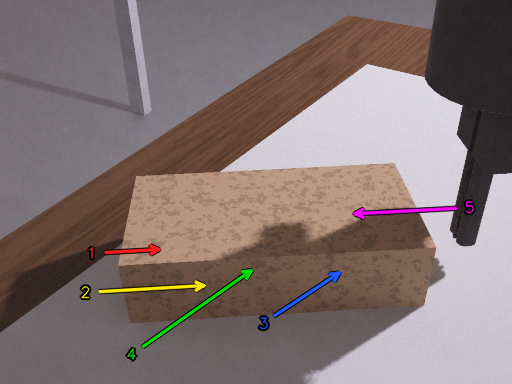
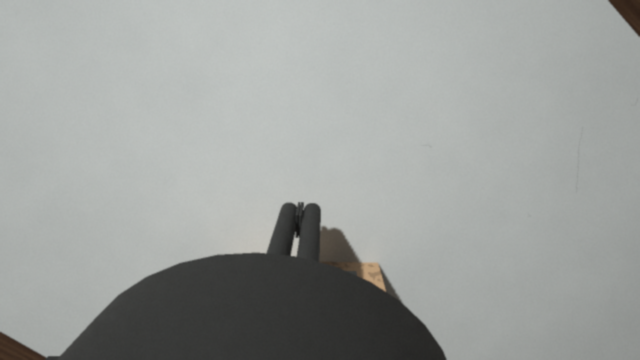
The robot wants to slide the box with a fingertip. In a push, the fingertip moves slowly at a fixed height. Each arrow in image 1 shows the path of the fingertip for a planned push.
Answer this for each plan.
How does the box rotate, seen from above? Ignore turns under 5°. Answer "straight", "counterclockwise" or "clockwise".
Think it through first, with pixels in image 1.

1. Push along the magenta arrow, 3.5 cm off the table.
Center of mass: (272, 237)
Path: (455, 208) to (355, 213)
Looking along the push, its line passes 0.1 cm left of the center of mass.
That leaves almost no lever to turn it.
Answer: straight
